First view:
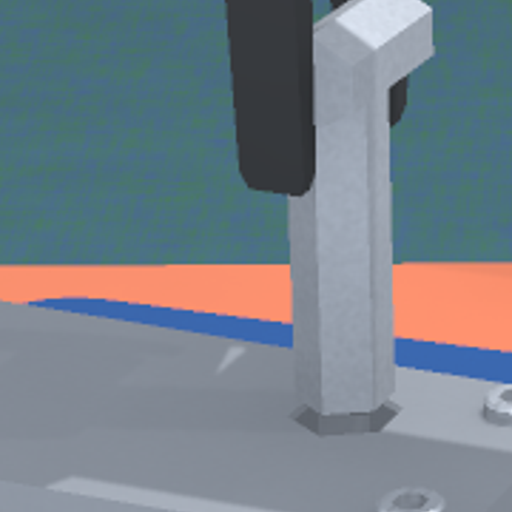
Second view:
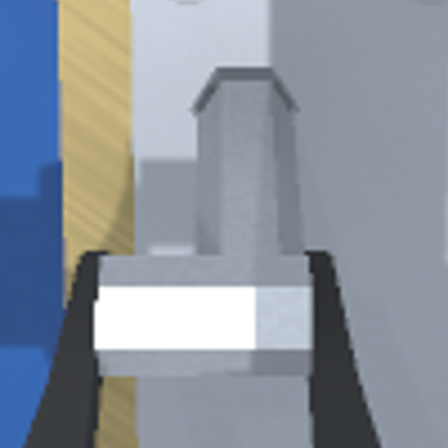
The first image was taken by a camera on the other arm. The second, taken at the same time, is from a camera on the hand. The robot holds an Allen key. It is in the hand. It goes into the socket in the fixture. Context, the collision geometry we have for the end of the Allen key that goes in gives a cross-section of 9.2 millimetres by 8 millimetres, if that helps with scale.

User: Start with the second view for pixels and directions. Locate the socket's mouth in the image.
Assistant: x=244, y=109
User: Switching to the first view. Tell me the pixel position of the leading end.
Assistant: x=345, y=400
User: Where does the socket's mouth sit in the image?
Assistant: x=345, y=412
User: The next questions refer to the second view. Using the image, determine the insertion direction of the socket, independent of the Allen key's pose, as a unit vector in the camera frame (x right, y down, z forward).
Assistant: [0.00, -0.29, 0.96]
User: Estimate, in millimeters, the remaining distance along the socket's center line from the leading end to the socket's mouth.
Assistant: 1.4 mm
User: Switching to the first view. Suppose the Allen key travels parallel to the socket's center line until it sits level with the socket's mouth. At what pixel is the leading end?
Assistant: x=345, y=412
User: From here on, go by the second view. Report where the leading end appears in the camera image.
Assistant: x=245, y=116
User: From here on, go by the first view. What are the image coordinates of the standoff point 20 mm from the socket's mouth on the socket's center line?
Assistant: x=340, y=218
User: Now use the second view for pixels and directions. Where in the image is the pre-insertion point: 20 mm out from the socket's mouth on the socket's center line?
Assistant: x=247, y=216
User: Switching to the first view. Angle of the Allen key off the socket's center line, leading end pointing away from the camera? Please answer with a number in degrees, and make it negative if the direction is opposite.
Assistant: 0.0
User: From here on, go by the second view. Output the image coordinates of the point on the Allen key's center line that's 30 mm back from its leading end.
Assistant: x=250, y=289
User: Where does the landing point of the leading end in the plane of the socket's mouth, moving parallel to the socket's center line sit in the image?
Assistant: x=245, y=109
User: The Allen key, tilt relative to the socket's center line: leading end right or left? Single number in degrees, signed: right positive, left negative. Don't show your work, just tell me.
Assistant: 0.0
